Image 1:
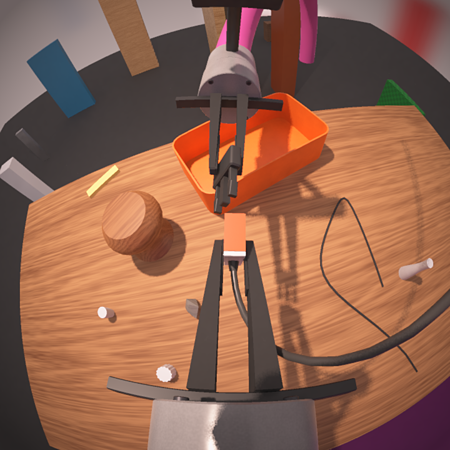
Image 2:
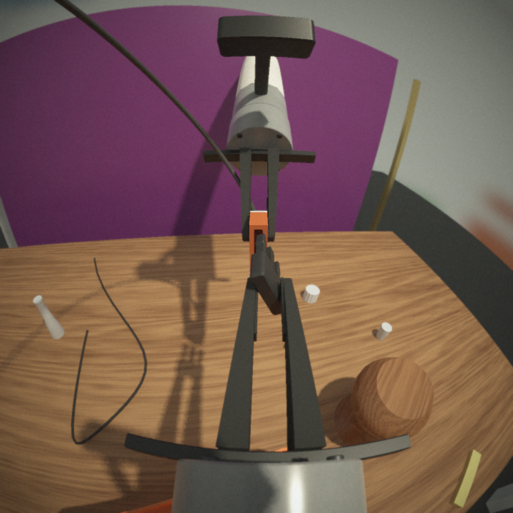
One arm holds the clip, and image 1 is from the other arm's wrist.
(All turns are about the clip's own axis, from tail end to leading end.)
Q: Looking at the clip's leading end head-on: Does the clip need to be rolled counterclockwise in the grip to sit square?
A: yes
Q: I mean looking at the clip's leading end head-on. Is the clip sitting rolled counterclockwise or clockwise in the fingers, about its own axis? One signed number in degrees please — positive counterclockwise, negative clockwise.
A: -23
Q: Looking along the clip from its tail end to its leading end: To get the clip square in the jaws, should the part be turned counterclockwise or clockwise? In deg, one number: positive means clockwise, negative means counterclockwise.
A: 23
